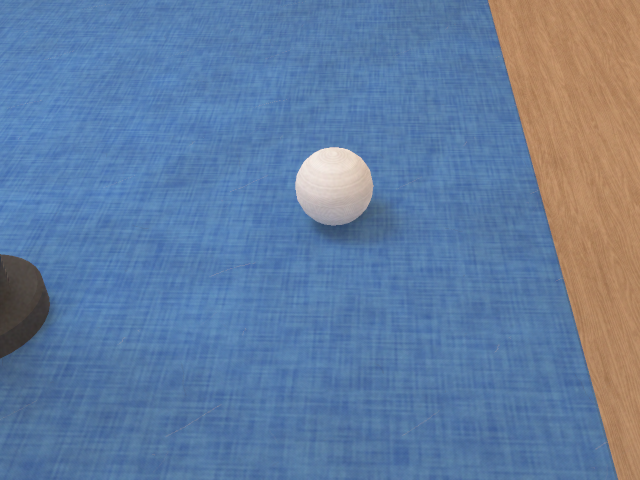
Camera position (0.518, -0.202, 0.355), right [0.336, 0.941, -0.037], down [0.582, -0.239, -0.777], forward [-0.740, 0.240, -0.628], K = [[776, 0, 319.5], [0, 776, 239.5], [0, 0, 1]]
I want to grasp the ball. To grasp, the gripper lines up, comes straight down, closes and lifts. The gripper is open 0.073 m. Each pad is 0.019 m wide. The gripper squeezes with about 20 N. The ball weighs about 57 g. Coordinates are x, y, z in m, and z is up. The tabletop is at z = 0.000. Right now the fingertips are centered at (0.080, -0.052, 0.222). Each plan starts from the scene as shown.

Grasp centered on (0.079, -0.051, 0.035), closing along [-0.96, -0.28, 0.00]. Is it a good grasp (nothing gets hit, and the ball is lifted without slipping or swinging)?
Yes

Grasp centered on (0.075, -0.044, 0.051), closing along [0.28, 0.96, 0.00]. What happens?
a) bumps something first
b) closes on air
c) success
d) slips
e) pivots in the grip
d

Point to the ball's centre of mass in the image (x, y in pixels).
(334, 186)

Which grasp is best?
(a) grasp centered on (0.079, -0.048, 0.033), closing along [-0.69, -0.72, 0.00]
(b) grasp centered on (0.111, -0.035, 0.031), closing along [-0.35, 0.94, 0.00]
(a)

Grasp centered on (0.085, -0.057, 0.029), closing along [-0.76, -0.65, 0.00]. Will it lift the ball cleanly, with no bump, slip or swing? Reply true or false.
true

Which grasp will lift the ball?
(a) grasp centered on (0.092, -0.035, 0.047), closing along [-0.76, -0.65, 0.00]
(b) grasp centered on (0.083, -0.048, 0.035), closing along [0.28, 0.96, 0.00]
(b)

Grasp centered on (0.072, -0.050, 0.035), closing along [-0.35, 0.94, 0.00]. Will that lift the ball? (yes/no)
yes
